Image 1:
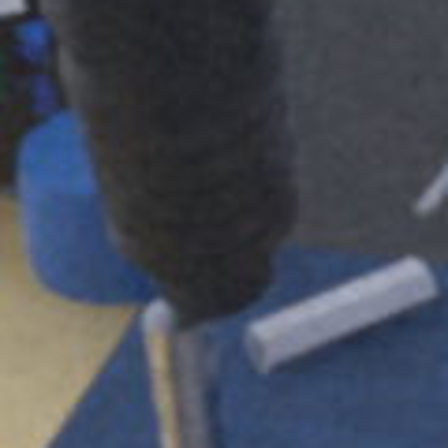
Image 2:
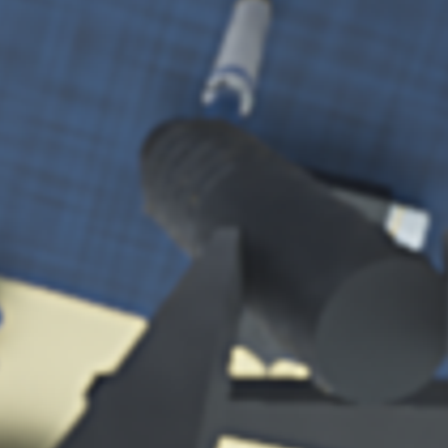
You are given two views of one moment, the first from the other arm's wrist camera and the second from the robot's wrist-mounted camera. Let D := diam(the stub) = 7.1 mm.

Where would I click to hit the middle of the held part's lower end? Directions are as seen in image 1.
(213, 266)

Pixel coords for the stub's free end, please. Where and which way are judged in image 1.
(175, 314)

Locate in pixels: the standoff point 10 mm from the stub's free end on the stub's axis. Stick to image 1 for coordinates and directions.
(164, 236)

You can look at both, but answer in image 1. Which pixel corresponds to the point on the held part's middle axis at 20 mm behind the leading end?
(193, 161)

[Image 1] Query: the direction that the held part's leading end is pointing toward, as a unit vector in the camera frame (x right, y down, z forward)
[0.06, 0.62, 0.79]

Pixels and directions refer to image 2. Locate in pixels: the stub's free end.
(205, 174)

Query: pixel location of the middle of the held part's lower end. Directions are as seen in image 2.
(176, 156)

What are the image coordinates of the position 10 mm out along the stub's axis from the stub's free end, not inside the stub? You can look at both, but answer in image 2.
(199, 194)

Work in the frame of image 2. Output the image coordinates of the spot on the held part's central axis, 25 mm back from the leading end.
(228, 200)

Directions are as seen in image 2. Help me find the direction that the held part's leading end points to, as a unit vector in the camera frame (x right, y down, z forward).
[-0.42, -0.34, 0.84]

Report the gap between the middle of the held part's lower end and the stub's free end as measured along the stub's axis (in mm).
2.9

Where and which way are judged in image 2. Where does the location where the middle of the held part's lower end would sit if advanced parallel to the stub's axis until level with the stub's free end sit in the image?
(178, 151)

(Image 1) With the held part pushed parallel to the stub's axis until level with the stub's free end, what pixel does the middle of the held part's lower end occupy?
(216, 288)

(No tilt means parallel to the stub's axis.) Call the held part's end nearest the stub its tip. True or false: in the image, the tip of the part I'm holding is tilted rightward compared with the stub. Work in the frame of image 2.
False

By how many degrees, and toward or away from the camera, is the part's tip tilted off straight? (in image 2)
10 degrees, away from the camera.

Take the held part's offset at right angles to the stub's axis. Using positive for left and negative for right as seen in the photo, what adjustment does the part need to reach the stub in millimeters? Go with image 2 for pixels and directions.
-5.6 mm

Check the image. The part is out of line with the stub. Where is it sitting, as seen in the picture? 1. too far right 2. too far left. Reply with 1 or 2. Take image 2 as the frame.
2

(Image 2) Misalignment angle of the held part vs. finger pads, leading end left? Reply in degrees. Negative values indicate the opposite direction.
+25

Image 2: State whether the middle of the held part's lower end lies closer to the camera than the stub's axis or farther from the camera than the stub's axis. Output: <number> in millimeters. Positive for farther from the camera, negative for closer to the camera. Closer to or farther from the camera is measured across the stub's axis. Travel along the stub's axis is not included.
-2.4

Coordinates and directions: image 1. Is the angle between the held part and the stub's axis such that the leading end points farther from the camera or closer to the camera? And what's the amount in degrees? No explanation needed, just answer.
25° farther

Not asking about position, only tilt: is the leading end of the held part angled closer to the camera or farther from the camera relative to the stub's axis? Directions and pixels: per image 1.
Farther
